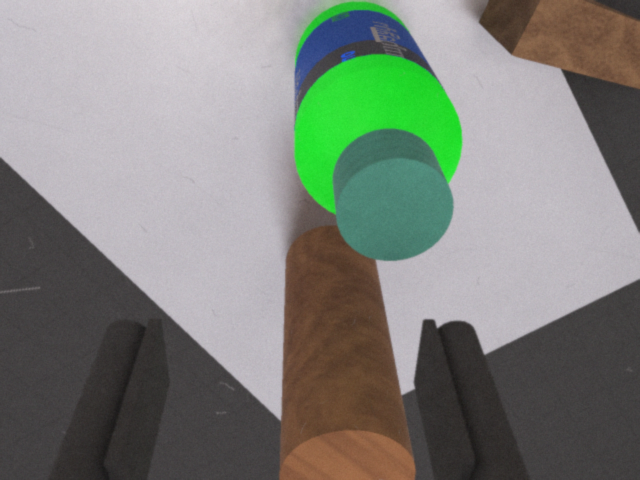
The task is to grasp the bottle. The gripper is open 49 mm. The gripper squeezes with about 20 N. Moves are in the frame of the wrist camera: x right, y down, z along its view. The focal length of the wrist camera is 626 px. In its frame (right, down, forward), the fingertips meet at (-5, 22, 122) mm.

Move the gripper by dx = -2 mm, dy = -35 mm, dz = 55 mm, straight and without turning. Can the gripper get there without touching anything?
No.
